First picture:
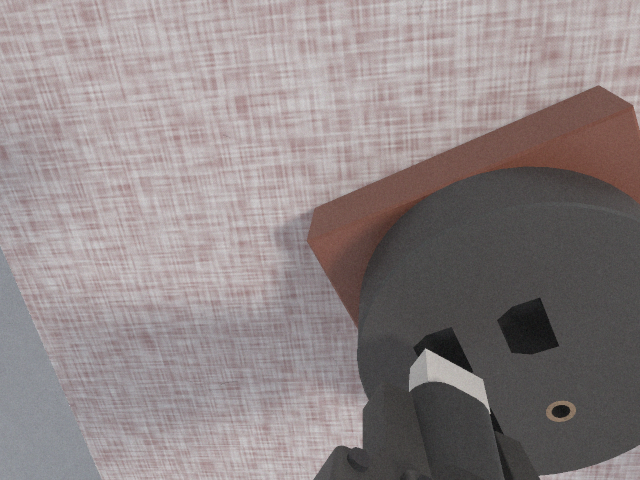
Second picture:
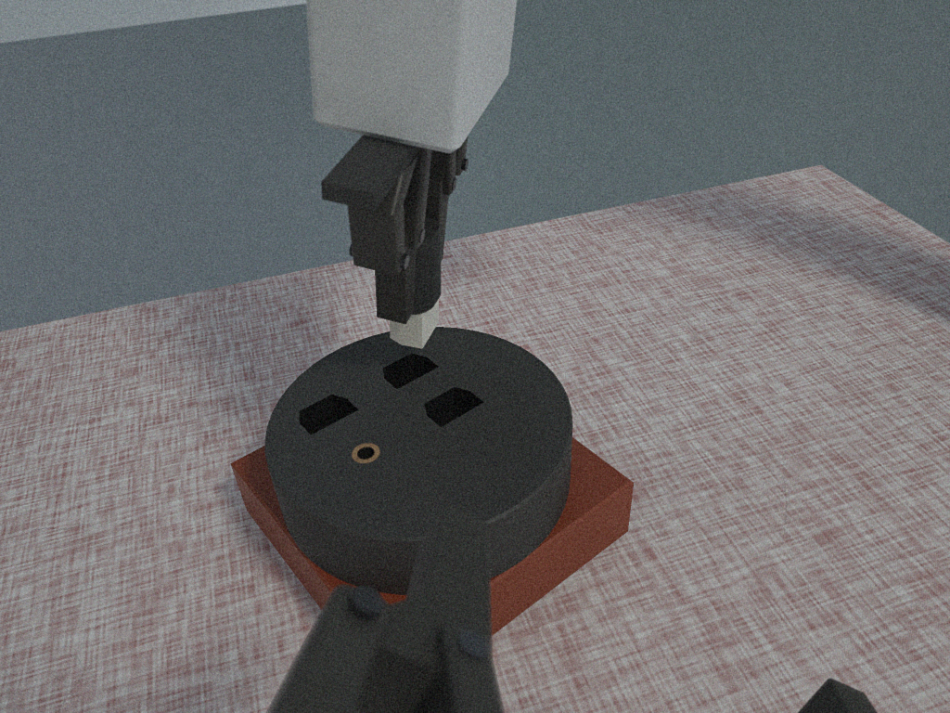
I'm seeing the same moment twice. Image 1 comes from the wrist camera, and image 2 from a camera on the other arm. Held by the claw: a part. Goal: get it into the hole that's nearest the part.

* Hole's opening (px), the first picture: [441, 356]
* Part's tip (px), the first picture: [441, 379]
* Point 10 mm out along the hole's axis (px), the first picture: [445, 377]
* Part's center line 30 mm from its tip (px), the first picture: [449, 455]
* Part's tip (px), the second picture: [413, 332]
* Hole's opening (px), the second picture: [407, 369]
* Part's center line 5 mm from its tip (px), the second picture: [413, 321]
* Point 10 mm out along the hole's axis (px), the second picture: [405, 349]
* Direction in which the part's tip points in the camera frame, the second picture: [-0.03, 0.82, 0.58]
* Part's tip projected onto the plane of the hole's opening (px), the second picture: [417, 363]
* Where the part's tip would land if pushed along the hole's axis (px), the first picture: [436, 345]

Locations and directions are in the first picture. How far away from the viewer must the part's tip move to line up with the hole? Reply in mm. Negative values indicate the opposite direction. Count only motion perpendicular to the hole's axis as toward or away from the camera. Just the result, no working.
4.7

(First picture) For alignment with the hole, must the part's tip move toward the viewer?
No

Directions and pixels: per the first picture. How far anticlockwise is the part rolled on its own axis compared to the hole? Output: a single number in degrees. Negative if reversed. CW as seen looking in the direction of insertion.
35.1

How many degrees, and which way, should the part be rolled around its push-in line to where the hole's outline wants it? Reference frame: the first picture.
35.1° clockwise.

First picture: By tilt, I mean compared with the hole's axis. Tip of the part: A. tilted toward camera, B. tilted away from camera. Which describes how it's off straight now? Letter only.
B

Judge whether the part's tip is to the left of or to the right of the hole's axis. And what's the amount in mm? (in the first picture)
Left, 1.3 mm

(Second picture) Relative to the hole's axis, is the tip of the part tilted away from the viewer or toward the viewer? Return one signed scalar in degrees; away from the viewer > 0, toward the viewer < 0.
-2.7

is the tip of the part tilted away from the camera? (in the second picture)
no
